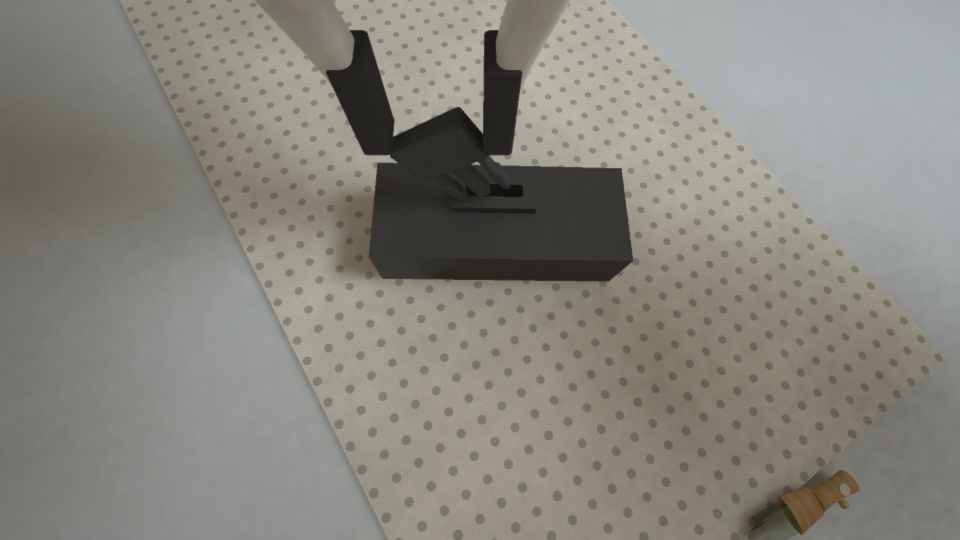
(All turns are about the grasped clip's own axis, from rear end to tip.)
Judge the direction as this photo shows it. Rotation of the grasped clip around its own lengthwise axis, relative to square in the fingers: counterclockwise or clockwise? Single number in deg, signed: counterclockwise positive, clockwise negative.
+4

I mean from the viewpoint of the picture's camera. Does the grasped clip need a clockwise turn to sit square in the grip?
Yes

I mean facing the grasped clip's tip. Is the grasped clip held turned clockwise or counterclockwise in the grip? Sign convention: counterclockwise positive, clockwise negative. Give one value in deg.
-4

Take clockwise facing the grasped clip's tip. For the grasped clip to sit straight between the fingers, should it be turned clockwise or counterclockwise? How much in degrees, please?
Counterclockwise, 4 deg

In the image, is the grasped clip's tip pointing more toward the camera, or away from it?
Away
